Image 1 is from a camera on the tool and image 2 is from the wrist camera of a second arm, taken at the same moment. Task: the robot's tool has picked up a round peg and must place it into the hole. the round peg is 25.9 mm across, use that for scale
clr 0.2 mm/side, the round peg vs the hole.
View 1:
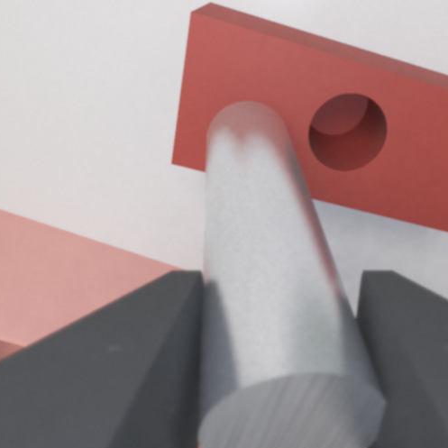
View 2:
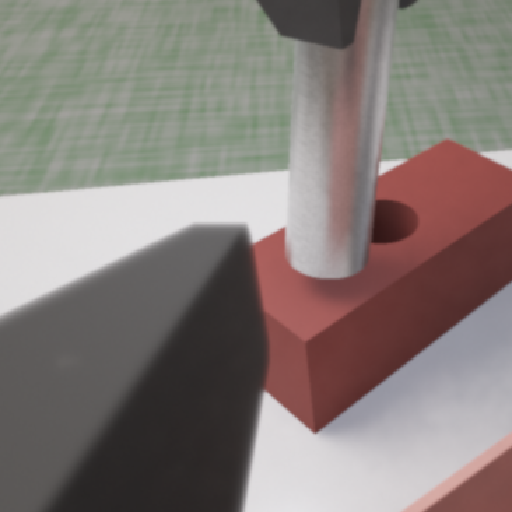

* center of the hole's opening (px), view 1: [347, 134]
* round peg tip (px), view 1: [248, 142]
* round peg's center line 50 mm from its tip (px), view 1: [262, 231]
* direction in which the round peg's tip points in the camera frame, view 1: [-0.13, -0.61, 0.78]
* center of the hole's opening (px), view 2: [381, 220]
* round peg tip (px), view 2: [327, 253]
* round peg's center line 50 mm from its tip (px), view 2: [339, 105]
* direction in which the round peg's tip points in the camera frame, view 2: [-0.14, 0.85, 0.50]
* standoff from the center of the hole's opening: 8.4 mm
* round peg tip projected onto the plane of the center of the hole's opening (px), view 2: [328, 274]
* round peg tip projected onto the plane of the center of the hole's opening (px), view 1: [249, 133]

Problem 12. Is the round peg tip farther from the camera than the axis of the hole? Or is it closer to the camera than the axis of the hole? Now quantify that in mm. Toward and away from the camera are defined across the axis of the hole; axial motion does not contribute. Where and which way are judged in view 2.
closer, 27.0 mm

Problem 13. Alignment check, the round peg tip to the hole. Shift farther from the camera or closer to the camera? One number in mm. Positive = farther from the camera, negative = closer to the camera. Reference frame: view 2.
+27.0

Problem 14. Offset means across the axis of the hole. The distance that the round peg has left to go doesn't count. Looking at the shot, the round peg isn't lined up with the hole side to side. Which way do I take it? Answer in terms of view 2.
Right

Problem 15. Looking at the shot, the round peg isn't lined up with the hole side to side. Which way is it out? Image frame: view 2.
Left

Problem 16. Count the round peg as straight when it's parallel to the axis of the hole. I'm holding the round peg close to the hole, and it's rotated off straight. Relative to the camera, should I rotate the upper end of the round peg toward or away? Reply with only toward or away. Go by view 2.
toward

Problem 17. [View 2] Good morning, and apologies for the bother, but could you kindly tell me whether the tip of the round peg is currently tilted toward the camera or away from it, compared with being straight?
Toward

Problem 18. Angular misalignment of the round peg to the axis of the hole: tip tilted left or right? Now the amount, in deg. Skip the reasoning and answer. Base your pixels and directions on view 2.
left, 7 deg

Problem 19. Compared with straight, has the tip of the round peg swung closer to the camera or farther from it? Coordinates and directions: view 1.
closer

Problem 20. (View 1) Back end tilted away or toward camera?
away

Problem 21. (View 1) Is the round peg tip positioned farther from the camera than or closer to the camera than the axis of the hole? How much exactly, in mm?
closer, 4.0 mm
